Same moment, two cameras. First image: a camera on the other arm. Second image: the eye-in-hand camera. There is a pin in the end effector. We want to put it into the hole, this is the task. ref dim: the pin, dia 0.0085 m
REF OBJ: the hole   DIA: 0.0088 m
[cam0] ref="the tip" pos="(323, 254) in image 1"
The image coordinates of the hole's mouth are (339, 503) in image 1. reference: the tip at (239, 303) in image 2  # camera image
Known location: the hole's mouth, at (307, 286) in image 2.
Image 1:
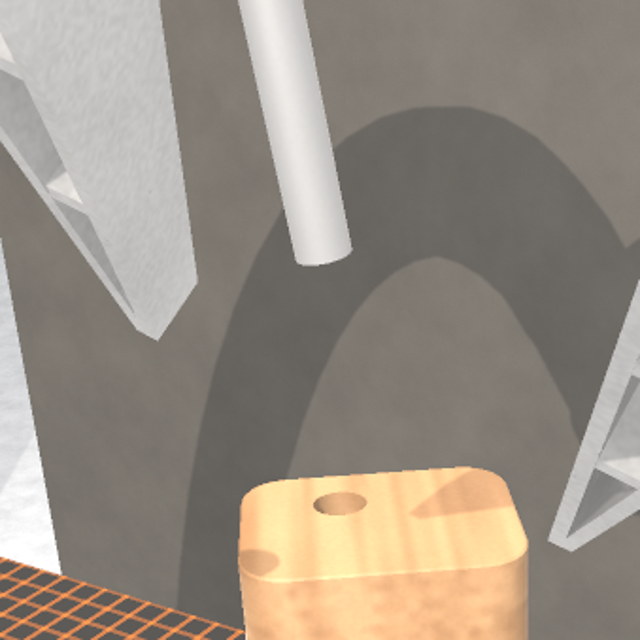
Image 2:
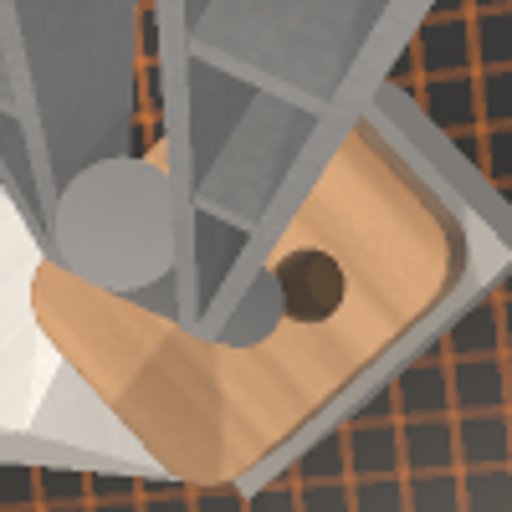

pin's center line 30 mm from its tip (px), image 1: (279, 44)
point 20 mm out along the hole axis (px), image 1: (332, 387)
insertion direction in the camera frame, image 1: [0.05, 0.88, 0.46]
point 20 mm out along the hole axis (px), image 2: (277, 293)
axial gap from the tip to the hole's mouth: 0.0408 m
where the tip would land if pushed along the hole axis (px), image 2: (307, 287)
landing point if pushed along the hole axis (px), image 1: (340, 503)

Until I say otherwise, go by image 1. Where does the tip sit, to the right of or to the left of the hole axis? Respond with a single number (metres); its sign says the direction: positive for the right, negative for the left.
+0.0001

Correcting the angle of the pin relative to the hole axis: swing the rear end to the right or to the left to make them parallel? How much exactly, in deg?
right, 8°

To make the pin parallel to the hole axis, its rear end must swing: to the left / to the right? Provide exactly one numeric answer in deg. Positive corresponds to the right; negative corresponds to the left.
+8

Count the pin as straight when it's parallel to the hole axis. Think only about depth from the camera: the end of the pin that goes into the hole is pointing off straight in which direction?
Away from the camera

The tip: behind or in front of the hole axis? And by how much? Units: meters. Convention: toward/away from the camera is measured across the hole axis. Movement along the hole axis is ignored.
behind, 0.0001 m
